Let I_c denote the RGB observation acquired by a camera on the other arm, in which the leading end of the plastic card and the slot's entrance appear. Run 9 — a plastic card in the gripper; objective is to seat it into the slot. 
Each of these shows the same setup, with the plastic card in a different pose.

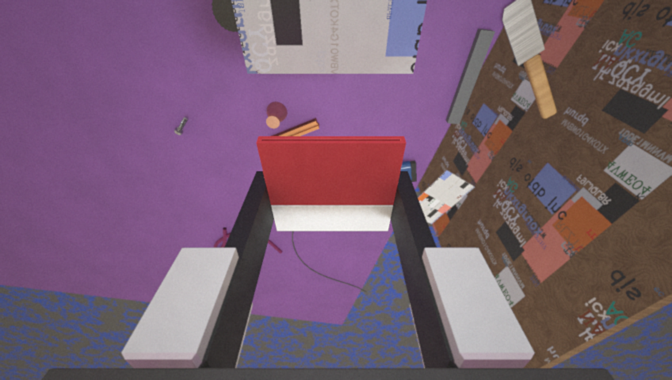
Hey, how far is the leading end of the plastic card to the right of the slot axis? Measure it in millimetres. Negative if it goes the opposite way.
0.0
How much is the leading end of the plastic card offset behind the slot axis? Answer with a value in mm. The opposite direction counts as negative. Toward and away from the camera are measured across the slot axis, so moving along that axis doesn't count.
0.0
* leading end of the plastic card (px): (330, 73)
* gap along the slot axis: 26.0 mm

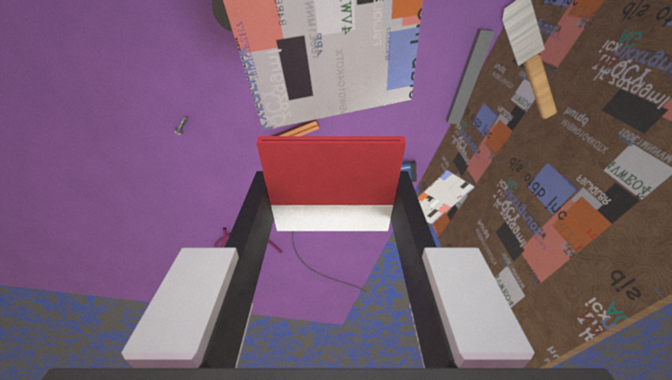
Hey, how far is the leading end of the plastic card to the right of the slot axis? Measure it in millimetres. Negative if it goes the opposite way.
+3.0
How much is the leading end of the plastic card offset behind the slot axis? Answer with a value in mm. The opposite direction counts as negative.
-2.9
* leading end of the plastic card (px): (339, 114)
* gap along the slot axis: 12.8 mm

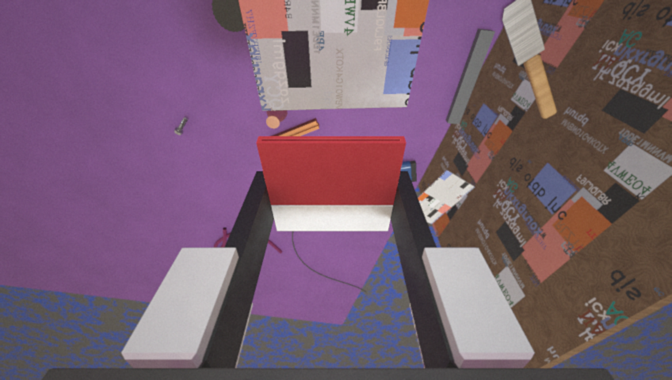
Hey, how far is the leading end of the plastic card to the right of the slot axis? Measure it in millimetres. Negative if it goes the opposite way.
+1.6
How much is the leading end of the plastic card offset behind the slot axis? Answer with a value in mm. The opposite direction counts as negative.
+3.9
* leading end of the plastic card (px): (335, 108)
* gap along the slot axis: 11.3 mm

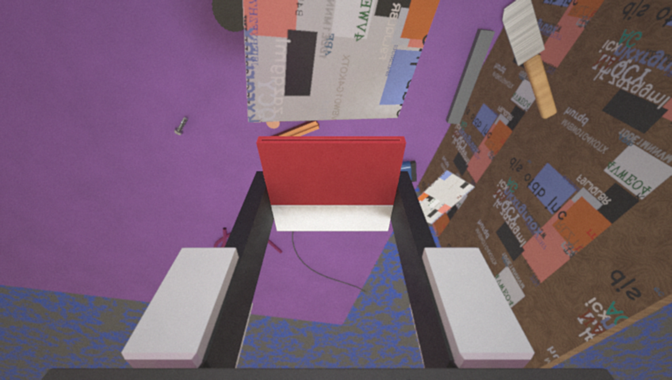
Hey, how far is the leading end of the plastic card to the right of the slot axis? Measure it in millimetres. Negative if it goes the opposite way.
-0.3
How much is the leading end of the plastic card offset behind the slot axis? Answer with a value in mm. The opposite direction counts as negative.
-7.0
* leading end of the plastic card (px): (330, 119)
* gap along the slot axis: 13.1 mm

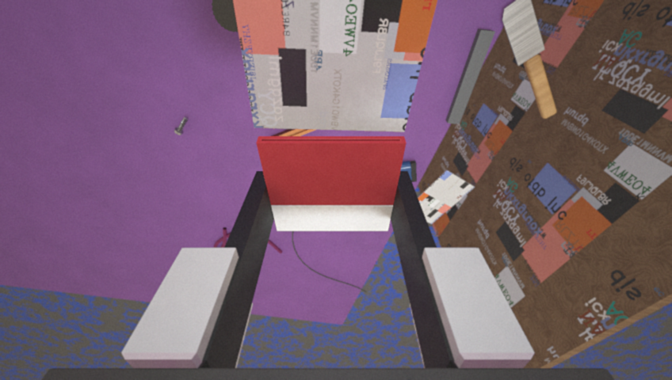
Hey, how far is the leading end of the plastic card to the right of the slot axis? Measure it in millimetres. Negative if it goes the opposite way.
-0.2
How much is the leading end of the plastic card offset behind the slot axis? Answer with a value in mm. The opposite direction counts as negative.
-4.9
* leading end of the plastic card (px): (330, 129)
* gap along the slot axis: 7.8 mm

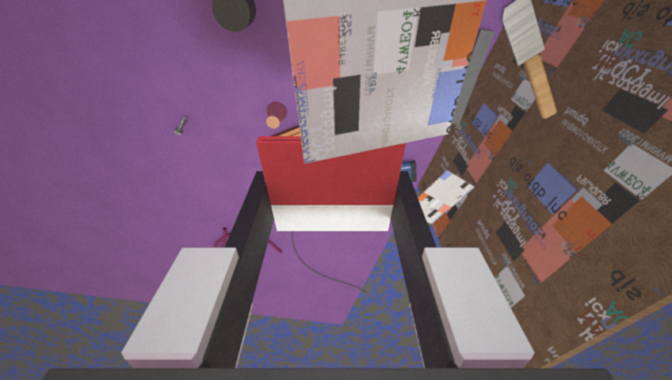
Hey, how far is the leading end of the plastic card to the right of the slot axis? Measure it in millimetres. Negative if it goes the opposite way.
+18.0
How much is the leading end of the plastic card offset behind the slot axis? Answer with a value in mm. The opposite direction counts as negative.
-10.3
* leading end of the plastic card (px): (379, 147)
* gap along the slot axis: 4.7 mm

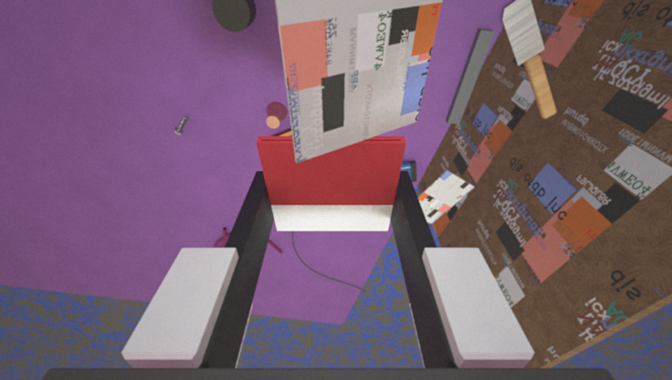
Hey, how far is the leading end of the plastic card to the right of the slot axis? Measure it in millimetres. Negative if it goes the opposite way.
+11.6
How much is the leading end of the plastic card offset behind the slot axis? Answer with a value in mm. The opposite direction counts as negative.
-3.2
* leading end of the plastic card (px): (361, 140)
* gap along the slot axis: 2.3 mm

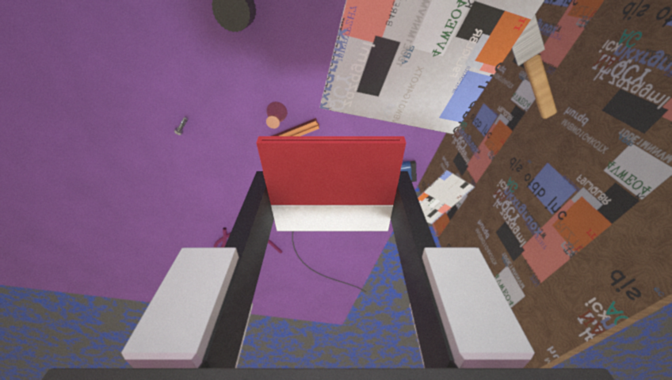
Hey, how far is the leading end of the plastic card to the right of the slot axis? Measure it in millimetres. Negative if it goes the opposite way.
+22.0
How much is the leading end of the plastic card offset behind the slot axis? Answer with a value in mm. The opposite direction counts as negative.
+2.5
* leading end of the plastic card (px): (390, 121)
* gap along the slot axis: 7.9 mm
